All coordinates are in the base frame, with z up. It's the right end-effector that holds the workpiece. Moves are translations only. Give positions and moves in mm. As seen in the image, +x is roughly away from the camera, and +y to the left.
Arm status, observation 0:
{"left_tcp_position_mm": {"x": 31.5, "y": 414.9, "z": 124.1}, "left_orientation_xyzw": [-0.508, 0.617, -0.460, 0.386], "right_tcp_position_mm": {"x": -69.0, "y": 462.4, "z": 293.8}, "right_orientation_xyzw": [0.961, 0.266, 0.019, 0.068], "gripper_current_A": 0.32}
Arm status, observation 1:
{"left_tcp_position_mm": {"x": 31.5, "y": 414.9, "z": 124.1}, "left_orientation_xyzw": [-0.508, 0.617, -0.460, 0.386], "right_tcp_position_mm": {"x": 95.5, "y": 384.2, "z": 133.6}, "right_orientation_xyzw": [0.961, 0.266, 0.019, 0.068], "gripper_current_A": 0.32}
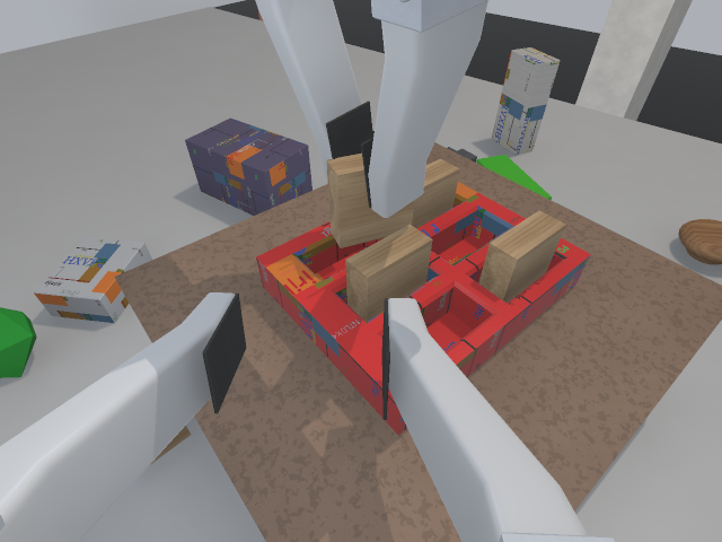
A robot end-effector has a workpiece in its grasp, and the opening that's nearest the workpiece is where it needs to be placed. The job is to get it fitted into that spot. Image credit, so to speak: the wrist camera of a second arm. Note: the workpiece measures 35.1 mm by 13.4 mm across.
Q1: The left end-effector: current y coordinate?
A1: 414.9 mm
